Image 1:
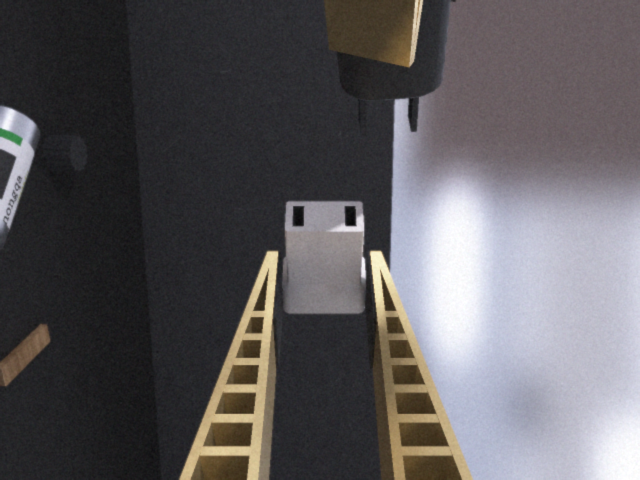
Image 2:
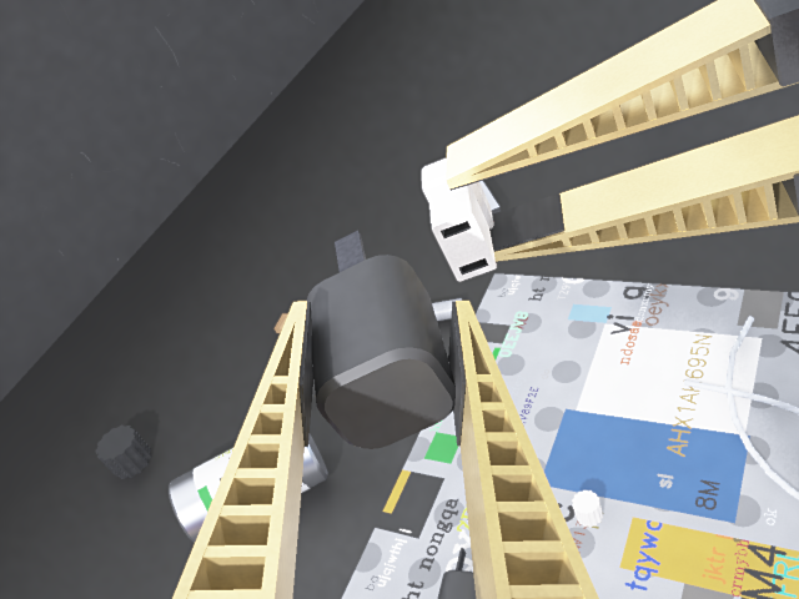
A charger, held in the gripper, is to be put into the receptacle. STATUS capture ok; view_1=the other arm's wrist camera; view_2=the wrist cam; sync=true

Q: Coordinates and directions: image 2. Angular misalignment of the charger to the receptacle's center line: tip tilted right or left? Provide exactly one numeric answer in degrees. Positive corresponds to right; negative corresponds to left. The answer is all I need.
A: -8

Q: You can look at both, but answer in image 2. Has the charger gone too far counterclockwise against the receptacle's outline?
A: Yes

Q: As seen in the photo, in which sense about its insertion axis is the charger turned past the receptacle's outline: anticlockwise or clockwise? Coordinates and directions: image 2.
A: anticlockwise

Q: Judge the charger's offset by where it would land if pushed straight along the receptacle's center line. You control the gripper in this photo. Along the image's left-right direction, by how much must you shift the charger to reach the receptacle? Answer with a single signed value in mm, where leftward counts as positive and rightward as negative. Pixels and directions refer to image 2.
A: -26.2 mm

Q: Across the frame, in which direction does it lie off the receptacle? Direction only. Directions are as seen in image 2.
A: left

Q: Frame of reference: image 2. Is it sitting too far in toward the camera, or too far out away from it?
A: Too far in toward the camera

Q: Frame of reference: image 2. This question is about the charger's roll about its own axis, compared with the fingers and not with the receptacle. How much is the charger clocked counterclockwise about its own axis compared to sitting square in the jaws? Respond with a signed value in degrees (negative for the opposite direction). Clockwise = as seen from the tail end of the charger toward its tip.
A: +27

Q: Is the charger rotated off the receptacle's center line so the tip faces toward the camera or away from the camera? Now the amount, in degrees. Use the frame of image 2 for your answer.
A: Toward, 1 degree
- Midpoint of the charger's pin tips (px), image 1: (387, 126)
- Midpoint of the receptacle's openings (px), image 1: (324, 216)
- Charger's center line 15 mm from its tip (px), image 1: (388, 78)
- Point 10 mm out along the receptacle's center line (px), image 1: (324, 183)
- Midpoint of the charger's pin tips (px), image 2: (360, 255)
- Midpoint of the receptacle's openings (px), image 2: (464, 248)
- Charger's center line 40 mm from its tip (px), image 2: (382, 370)
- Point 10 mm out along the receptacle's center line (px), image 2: (468, 271)
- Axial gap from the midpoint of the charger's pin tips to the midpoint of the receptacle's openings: 11.1 mm
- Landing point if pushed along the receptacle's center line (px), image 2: (360, 230)
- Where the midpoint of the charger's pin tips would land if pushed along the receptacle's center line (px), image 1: (384, 161)

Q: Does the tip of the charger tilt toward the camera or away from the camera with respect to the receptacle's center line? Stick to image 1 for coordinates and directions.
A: Away

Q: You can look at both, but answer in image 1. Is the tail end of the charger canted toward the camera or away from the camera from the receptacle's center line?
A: Toward
